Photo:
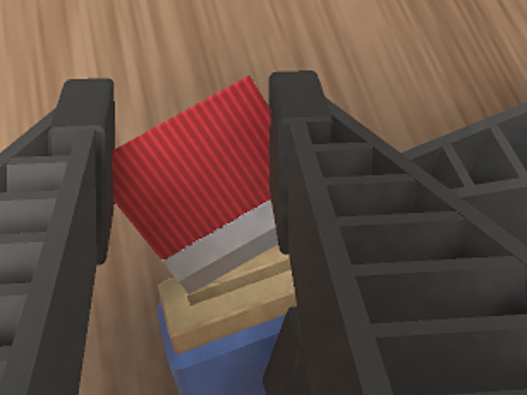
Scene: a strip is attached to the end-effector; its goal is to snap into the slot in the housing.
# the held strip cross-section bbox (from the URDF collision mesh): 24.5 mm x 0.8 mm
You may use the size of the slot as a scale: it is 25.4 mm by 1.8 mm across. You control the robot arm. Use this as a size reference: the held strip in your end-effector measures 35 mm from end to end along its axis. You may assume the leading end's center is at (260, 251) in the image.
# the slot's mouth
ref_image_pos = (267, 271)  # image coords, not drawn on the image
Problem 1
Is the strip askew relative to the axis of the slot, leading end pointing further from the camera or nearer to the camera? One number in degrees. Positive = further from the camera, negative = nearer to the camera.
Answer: 1
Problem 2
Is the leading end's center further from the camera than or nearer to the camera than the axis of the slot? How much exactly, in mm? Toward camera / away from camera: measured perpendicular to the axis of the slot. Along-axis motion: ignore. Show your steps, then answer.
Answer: Leading end at (260, 251), slot at (267, 271)
Gap along the axis ≈ 7.4 mm
Pushed straight in, it lands at (268, 279)
Its miss has a component of 8.4 px nearer to the camera
Scale that way ≈ 5.73 px/mm
Offset = 8.4 / 5.73 = 1.5 mm
=> nearer, 1.5 mm
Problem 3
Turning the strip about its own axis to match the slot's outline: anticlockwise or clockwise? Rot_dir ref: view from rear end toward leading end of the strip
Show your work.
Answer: Across its leading end, its midline runs from (189, 291) to (330, 211)
Matched to the slot, that would run from (188, 288) to (332, 214)
So it's rolled about 3° anticlockwise
=> clockwise
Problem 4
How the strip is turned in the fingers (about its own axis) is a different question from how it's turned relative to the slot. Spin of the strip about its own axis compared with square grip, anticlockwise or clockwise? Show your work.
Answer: Across its leading end, its midline runs from (189, 291) to (330, 211)
Square in the fingers, that would run from (186, 272) to (335, 230)
So it's rolled about 16° anticlockwise
=> anticlockwise
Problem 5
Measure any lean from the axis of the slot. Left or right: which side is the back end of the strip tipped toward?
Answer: Left
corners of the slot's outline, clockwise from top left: (186, 294), (342, 238), (346, 247), (189, 304)
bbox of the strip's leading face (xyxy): [189, 209, 331, 294]
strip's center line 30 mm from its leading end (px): (182, 140)
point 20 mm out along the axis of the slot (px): (246, 191)
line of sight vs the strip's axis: 36°
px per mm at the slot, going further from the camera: 5.7
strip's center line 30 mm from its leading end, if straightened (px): (226, 121)
